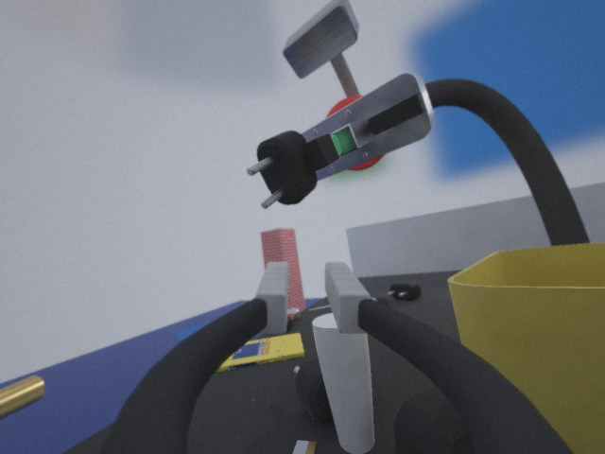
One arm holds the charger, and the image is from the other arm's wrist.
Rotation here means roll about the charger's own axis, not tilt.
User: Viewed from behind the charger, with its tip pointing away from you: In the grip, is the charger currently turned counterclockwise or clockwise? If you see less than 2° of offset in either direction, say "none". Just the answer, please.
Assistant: Counterclockwise
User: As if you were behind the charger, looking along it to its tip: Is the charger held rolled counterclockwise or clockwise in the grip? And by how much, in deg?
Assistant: 12° counterclockwise
